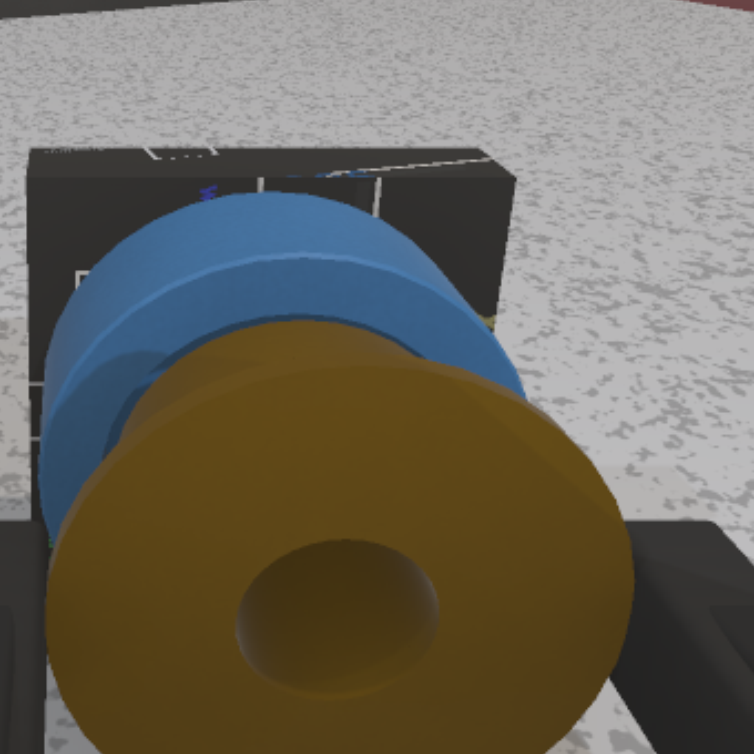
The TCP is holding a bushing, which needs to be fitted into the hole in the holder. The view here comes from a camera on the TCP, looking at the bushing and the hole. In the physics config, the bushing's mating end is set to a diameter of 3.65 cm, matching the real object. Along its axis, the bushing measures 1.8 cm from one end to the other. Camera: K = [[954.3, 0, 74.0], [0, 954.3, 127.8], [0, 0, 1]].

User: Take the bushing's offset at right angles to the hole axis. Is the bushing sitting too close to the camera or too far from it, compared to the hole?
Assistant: Too close
